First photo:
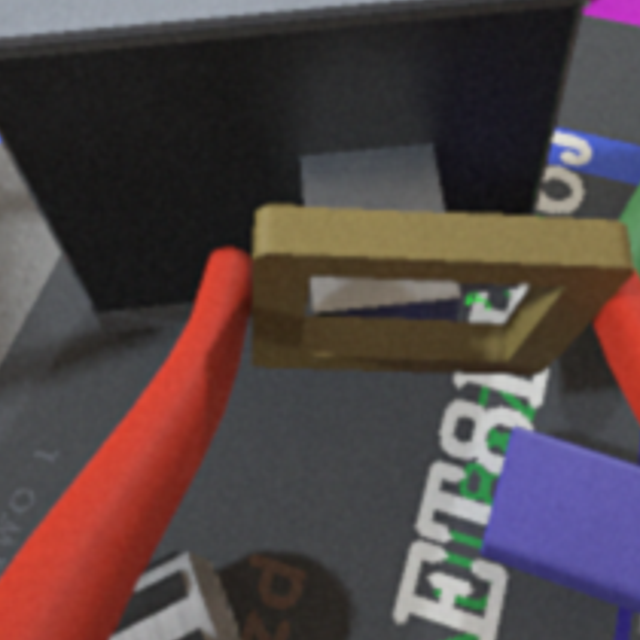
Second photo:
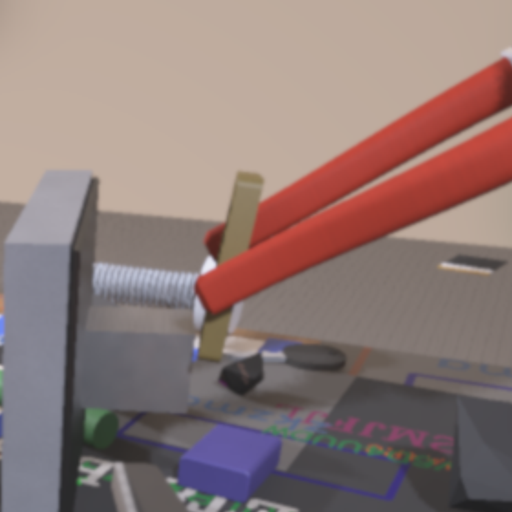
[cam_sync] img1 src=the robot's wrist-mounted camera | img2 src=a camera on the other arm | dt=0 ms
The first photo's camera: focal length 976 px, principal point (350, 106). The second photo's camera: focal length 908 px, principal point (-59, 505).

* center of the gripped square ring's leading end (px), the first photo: (418, 281)
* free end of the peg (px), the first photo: (386, 335)
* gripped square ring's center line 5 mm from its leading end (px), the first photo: (419, 315)
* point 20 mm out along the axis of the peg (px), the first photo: (402, 453)
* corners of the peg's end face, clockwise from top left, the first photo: (313, 312), (460, 296), (452, 356), (321, 370)
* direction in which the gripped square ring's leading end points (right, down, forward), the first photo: [0.00, -0.85, 0.52]
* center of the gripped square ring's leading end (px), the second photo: (217, 261)
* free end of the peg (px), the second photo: (189, 360)
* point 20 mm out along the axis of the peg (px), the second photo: (260, 363)
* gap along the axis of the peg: 4.8 mm
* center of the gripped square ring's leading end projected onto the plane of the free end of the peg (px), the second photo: (199, 260)
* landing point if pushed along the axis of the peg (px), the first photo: (413, 252)

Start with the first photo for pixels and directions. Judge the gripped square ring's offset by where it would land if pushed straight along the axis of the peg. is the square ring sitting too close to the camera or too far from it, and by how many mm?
too close to the camera, 27.8 mm

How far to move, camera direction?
27.8 mm away from the camera.

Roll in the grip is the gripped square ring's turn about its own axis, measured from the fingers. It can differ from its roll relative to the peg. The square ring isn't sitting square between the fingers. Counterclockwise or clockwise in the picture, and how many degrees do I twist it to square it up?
Counterclockwise, 7°

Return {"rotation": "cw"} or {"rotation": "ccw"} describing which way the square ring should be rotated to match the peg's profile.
{"rotation": "ccw"}

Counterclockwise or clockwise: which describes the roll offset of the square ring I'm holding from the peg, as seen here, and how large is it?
Clockwise, 7°.

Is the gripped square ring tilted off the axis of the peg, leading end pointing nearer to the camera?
yes

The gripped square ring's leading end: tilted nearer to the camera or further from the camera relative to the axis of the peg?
nearer

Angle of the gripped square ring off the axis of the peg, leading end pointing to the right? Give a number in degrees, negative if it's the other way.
+6

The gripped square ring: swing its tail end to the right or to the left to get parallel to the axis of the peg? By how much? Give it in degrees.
right, 6 degrees

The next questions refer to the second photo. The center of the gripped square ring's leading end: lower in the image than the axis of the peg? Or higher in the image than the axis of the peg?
higher

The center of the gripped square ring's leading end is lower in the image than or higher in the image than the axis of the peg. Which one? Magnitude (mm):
higher, 28.1 mm
